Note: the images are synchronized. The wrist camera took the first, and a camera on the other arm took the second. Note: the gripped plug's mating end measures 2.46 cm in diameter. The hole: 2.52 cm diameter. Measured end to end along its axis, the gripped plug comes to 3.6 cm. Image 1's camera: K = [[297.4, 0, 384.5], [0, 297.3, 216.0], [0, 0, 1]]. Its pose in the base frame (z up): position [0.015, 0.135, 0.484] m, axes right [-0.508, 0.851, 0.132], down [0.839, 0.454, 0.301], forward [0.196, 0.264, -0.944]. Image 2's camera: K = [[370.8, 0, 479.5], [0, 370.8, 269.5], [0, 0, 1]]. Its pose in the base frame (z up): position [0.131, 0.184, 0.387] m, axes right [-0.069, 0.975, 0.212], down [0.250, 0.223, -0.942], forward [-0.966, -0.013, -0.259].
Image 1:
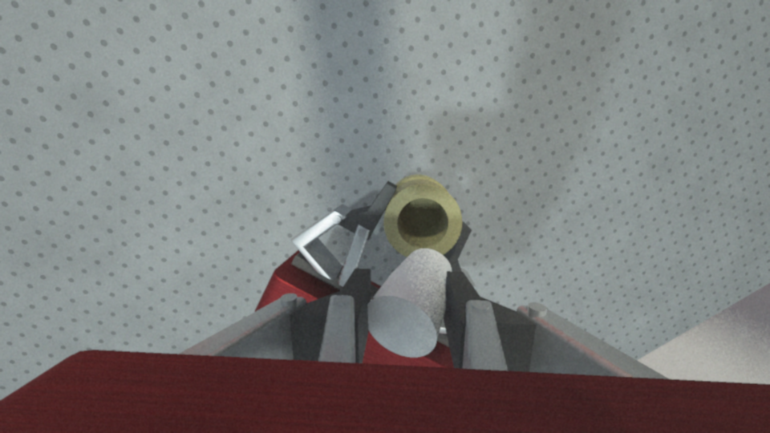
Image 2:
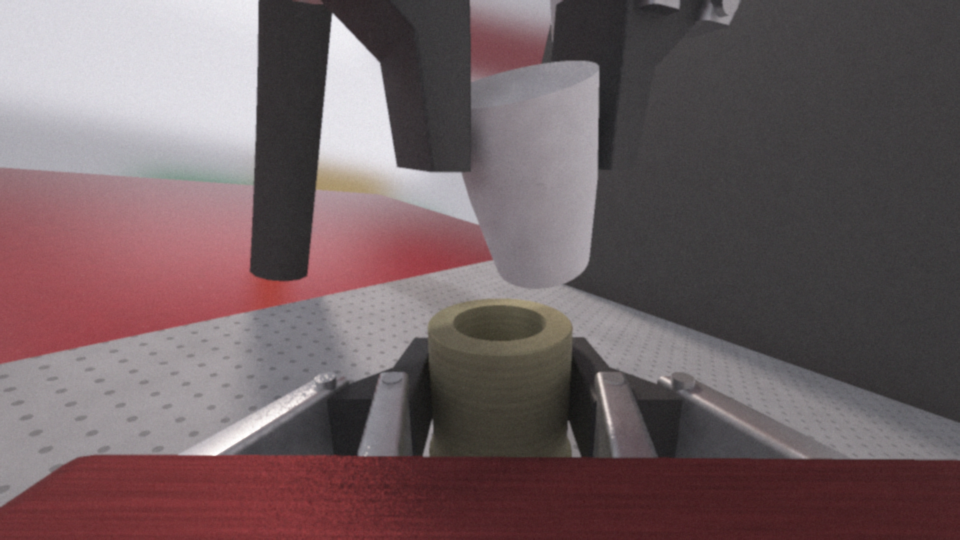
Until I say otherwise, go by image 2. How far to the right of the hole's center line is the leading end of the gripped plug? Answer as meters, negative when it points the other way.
0.0101
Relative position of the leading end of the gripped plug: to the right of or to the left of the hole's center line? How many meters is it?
right, 0.0101 m
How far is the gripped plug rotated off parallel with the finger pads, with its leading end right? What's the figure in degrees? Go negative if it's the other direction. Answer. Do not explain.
20
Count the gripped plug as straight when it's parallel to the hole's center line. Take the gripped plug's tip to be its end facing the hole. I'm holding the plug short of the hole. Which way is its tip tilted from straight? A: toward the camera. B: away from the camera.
B
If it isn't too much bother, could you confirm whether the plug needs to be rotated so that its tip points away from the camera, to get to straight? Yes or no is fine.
No
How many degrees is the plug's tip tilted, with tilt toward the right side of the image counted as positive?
9°
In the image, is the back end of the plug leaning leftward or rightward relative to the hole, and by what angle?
Leftward, 9°
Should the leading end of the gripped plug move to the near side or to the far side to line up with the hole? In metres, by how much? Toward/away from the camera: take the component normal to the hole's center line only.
far side, 0.0124 m
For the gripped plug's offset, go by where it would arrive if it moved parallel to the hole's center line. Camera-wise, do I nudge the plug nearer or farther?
farther
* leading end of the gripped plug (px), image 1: [428, 268]
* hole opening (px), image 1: [422, 223]
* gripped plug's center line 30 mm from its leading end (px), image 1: [405, 315]
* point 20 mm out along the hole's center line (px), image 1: [425, 233]
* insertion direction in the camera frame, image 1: [0.07, -0.19, 0.98]
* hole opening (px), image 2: [499, 320]
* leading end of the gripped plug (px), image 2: [541, 259]
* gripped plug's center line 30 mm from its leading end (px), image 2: [521, 121]
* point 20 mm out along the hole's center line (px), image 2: [499, 248]
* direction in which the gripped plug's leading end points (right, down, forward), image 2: [0.21, 0.79, 0.58]
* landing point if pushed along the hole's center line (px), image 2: [539, 342]
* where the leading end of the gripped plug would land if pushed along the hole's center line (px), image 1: [425, 254]
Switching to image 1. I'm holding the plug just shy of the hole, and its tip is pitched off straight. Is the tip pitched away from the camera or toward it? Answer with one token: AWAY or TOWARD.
TOWARD
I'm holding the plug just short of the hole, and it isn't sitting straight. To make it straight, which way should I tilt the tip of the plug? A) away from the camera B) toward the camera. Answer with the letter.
A
